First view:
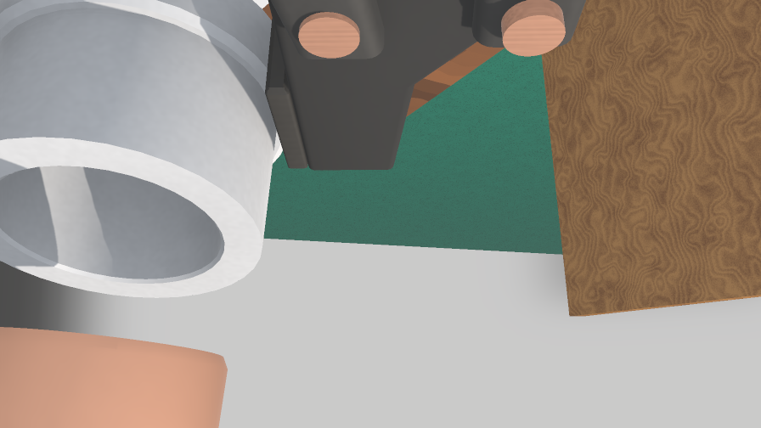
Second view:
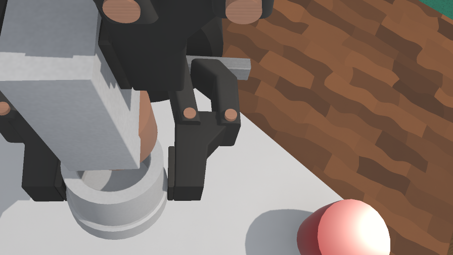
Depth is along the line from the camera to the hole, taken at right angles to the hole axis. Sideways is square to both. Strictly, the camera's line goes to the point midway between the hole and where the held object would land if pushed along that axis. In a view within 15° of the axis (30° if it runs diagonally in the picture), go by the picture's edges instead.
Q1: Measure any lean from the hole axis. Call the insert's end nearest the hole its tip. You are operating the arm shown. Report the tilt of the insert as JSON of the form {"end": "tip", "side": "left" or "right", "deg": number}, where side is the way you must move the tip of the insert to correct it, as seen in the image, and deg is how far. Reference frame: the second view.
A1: {"end": "tip", "side": "left", "deg": 8.1}
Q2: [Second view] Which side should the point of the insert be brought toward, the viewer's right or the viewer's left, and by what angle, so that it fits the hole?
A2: The viewer's left, 8.1°
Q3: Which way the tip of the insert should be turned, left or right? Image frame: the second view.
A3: It should be turned to the left.
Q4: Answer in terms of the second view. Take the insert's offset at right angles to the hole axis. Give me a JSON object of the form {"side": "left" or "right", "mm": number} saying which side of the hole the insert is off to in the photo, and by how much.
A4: {"side": "right", "mm": 2.9}
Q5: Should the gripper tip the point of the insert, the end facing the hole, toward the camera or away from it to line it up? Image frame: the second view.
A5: Toward the camera
